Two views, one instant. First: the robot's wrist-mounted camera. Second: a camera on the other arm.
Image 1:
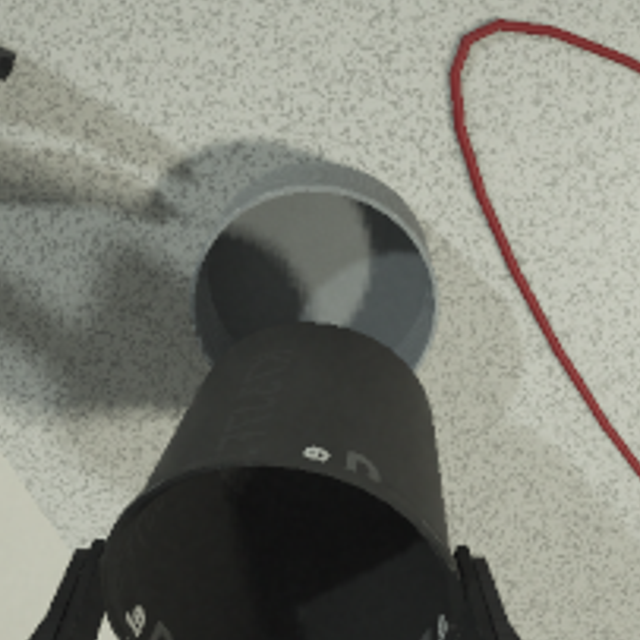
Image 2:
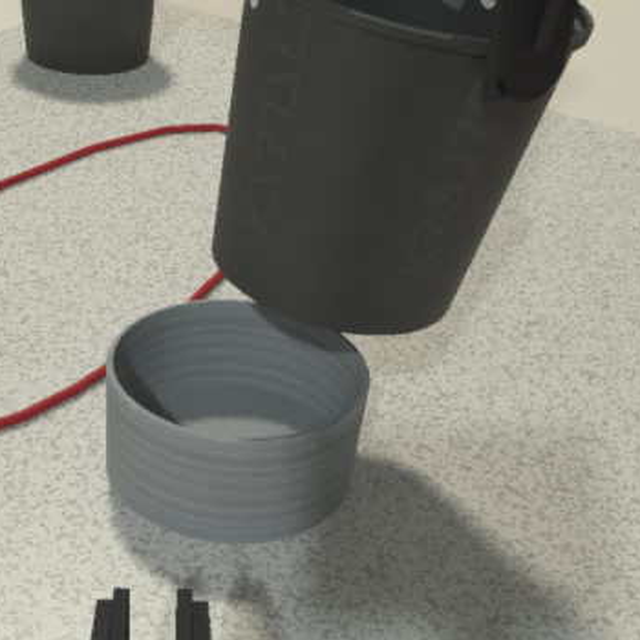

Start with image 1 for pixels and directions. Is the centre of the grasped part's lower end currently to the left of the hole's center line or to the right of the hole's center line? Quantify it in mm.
Right, 2.4 mm
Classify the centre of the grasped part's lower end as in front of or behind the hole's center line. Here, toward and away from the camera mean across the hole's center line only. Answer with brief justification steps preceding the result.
Image 1: leading end at (313, 429), hole at (314, 308)
Image 2: leading end at (331, 267), hole at (238, 363)
Let g be the gap along the axis, d the offset away from image 1's camera, and s the offset to the right in image 1
s ≈ 2.4 mm
In image 1 it looks 26.4 mm out along the axis: 0.34 g + 0.94 d - 0.02 s = 26.4
In image 2 it looks 22.1 mm out along the axis: 0.85 g + 0.24 d + 0.47 s = 22.1
Solving: g = 18.6 mm, d = 21.4 mm
=> Behind
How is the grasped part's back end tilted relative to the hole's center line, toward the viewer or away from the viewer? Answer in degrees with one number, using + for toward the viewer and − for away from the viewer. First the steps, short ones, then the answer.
Leading end at (313, 429)
50 mm back along its center line: (284, 580)
If it were straight, that would be at (303, 559)
The difference has a component of 24.5 px away from the viewer
At about 4.57 px/mm, that's 24.5 / 4.57 = 5.4 mm
Its back end leans asin(5.4 / 50) = 6° that way, so its leading end points toward the viewer
=> -6
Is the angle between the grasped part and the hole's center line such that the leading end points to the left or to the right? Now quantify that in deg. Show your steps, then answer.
Leading end at (313, 429)
50 mm back along its center line: (284, 580)
If it were straight, that would be at (303, 559)
The difference has a component of 16.7 px to the left
At about 5.63 px/mm, that's 16.7 / 5.63 = 3.0 mm
Its back end leans asin(3.0 / 50) = 3° that way, so its leading end points to the right
=> Right, 3°
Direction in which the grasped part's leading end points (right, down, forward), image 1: [0.12, -0.61, 0.79]
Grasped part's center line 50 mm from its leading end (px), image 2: (403, 25)
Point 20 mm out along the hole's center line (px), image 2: (246, 280)
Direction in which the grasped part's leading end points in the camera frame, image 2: [-0.17, 0.73, 0.67]
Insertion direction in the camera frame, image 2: [-0.04, 0.75, 0.66]
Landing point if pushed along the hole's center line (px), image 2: (319, 342)
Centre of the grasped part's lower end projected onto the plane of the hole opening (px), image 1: (316, 393)
